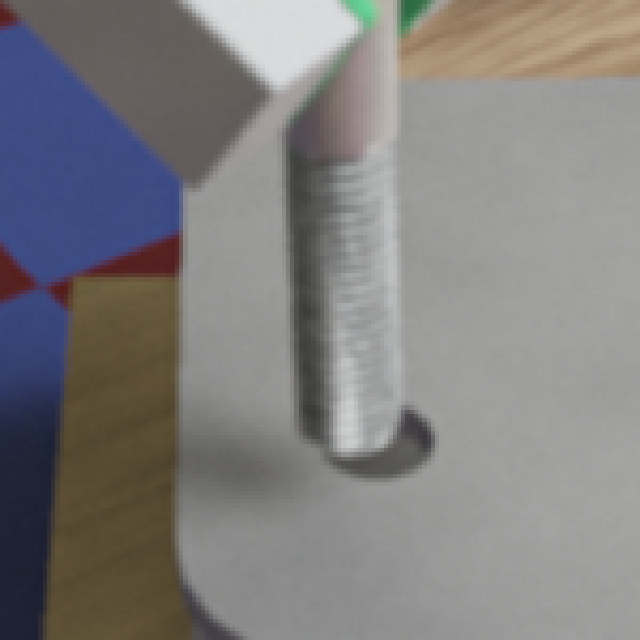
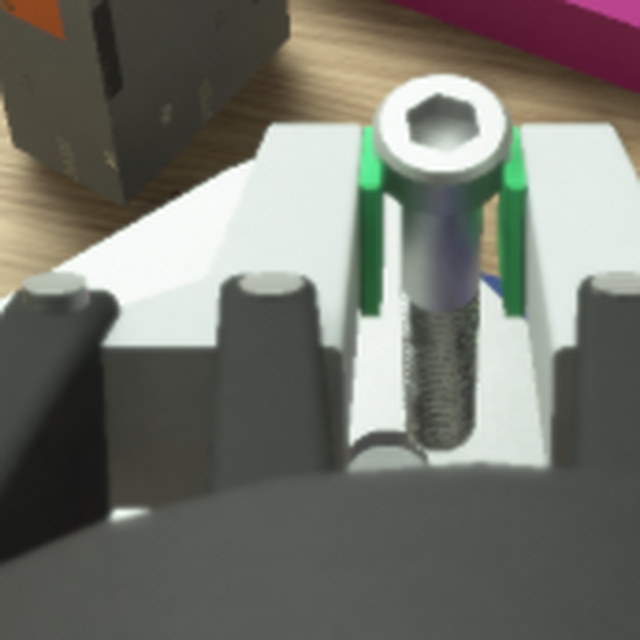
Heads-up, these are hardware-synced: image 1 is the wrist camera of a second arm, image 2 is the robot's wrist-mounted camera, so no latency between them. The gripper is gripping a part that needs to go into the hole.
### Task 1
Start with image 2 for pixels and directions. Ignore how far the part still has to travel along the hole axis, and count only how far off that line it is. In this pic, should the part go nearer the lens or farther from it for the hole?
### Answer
Nearer
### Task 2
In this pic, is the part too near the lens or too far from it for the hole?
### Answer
Too far
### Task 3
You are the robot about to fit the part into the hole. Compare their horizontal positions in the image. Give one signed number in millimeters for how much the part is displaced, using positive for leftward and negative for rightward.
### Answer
-6 mm
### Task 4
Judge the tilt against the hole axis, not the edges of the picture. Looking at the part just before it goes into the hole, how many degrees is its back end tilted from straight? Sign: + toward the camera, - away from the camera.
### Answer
+2°
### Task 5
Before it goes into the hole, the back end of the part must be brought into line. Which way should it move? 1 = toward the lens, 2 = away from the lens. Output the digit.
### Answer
2
